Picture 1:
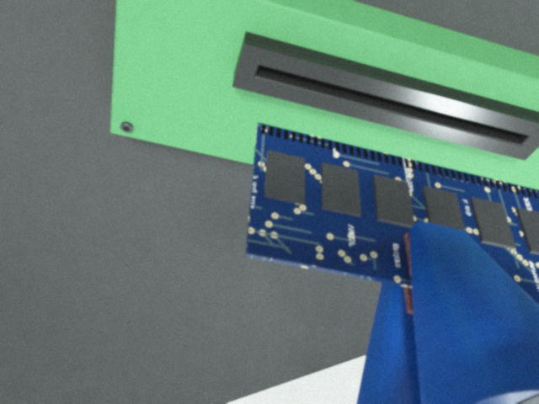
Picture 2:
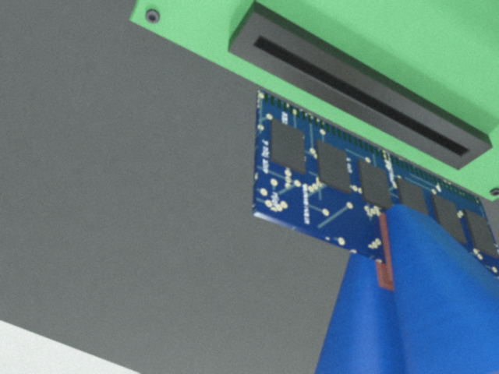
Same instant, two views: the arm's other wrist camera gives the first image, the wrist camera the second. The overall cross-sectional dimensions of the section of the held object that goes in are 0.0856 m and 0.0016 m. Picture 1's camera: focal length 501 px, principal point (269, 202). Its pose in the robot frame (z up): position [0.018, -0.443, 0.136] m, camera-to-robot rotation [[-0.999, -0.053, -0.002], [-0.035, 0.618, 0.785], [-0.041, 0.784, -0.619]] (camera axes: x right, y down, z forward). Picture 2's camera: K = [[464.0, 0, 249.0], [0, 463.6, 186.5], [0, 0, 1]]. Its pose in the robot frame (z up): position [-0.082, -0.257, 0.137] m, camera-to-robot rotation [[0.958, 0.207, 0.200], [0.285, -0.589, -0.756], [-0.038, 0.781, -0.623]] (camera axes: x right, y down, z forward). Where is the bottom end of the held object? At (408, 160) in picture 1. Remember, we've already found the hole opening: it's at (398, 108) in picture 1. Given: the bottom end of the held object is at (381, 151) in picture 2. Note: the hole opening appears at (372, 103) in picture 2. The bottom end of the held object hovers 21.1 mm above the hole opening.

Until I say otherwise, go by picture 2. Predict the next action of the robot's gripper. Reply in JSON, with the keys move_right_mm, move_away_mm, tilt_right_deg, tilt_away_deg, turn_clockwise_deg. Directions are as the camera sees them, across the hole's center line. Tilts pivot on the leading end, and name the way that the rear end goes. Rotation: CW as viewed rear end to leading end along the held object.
{"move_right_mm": 0.1, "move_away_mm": 0.0, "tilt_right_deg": 0, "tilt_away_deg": 0, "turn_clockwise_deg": 0}
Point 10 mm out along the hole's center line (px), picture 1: (403, 131)
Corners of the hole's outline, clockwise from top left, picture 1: (259, 66), (529, 137), (521, 145), (255, 76)
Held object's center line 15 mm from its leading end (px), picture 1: (415, 203)
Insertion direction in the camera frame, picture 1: [0.04, -0.78, 0.62]
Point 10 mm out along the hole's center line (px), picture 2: (376, 125)
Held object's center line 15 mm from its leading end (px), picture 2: (388, 190)
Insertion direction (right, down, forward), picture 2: [0.04, -0.78, 0.62]
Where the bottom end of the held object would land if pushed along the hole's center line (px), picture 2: (372, 103)
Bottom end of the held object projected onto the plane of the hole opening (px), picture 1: (399, 108)
